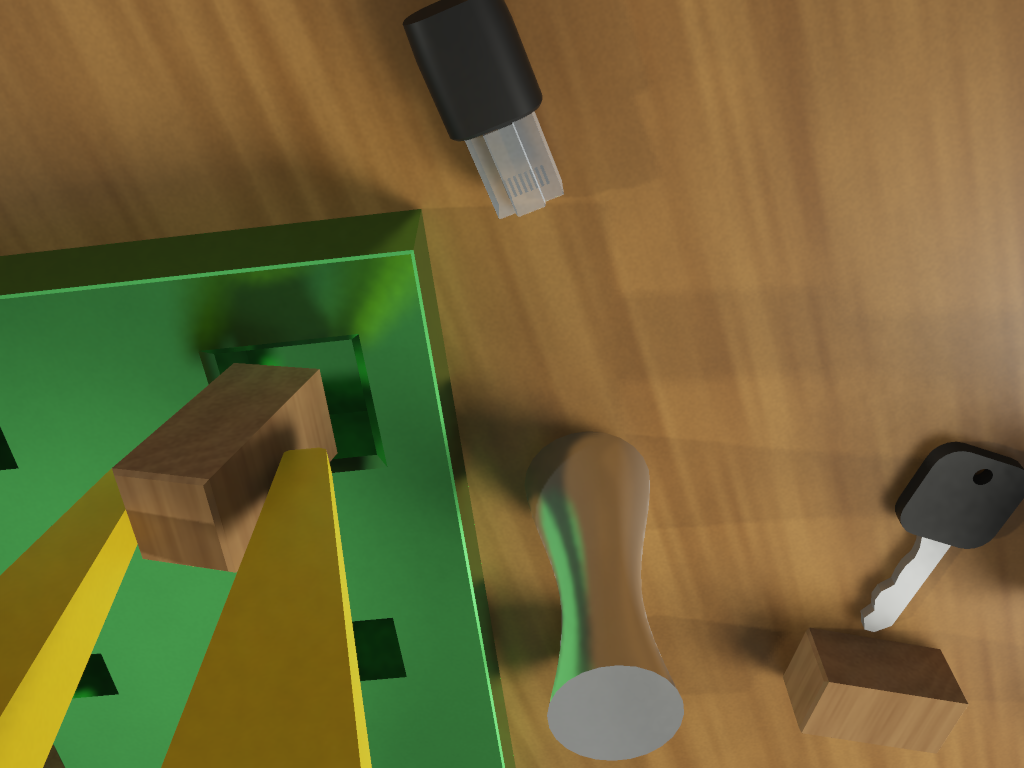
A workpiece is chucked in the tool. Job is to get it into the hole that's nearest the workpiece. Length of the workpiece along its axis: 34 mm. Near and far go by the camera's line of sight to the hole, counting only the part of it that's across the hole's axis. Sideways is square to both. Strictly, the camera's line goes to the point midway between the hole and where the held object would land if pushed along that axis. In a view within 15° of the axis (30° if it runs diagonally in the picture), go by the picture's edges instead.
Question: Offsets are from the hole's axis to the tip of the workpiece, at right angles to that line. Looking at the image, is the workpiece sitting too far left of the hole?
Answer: Yes
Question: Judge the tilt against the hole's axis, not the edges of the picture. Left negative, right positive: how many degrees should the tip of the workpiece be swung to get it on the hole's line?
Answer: -17.3°
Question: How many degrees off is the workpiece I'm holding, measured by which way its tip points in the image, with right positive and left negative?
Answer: 17.3°
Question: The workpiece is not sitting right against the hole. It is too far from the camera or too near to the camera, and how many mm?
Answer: Too near to the camera, by 3 mm.
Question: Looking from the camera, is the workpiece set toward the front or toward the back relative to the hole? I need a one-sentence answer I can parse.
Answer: It is set toward the front.
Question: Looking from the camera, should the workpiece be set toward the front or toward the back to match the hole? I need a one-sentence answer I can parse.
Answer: It should be set toward the back.
